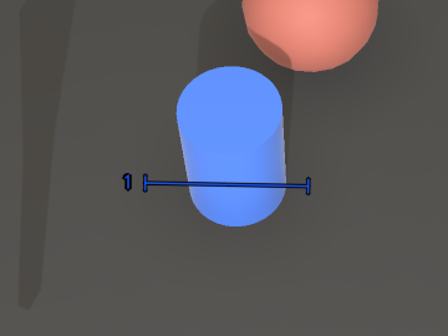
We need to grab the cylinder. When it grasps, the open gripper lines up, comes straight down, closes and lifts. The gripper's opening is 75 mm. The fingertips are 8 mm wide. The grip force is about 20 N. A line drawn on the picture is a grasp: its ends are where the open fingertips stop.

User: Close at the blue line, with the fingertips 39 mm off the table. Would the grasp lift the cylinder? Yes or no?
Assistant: No
